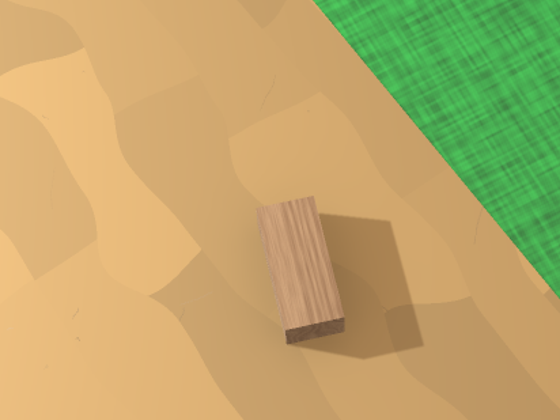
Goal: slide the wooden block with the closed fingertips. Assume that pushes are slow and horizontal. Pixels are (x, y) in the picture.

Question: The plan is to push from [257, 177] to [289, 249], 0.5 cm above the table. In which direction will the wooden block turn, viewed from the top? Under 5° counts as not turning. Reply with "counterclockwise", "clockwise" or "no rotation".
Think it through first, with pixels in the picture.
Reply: In the picture, it goes mostly down.
The center of mass is at [300, 269].
The push's line passes through the center of mass.
Pushing down, through the center of mass, slides it with almost no turn.
Answer: no rotation
